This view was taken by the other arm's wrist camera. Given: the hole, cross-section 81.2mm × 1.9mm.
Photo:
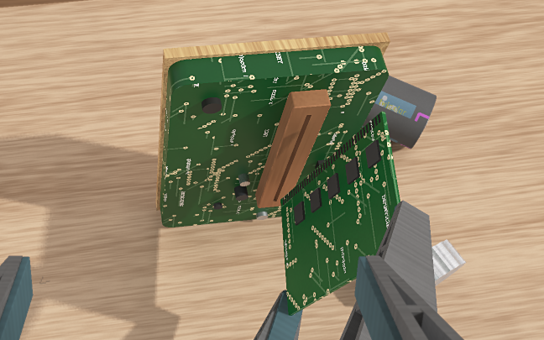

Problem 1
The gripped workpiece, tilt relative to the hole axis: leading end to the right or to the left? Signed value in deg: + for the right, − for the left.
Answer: 7

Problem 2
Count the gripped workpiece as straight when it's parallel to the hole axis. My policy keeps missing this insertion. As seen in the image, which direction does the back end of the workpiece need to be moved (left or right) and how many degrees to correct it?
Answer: Right, 7 degrees

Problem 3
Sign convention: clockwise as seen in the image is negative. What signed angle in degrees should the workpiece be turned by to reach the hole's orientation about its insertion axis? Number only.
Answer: 17

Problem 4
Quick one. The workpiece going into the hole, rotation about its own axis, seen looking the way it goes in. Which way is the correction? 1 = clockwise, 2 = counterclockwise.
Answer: 2

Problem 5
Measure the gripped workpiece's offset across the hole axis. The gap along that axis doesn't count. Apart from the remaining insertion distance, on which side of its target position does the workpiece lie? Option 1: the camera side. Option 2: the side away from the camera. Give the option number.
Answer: 1

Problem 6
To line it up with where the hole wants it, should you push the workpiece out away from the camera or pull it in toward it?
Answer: Push out

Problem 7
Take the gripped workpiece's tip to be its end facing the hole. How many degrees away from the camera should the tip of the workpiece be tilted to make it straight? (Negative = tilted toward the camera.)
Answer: -3°

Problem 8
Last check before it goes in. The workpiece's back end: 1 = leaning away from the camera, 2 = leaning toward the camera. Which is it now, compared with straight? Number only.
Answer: 2

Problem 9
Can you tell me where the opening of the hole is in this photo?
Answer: (289, 163)

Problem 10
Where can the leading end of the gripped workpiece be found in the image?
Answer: (327, 160)

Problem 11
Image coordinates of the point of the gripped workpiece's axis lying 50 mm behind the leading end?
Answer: (340, 278)

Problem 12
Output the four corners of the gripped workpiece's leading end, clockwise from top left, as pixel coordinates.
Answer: (282, 197), (378, 113), (382, 114), (285, 198)

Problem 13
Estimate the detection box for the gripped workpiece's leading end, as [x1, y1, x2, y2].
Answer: [282, 113, 382, 198]

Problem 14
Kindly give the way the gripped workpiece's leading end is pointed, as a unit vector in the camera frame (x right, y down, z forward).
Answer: [0.02, -0.84, 0.54]

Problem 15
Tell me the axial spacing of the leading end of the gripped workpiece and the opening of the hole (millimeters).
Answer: 7.1 mm
